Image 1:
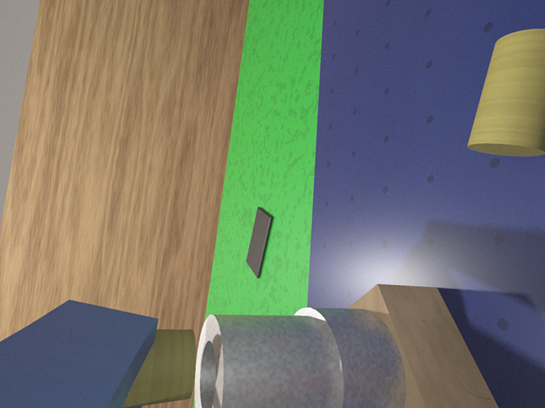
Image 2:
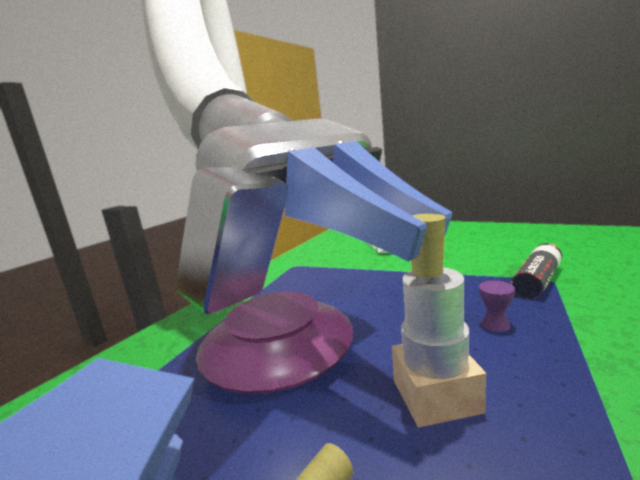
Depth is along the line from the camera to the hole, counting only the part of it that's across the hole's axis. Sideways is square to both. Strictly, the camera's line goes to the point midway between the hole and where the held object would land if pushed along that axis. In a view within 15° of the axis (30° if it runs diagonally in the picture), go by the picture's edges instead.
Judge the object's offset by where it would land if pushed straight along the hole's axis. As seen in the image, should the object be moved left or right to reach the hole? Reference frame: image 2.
Right
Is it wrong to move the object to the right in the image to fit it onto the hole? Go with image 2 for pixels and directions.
No
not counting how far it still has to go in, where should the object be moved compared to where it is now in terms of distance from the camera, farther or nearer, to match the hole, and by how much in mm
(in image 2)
farther, 3 mm
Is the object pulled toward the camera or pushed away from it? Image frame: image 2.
pulled
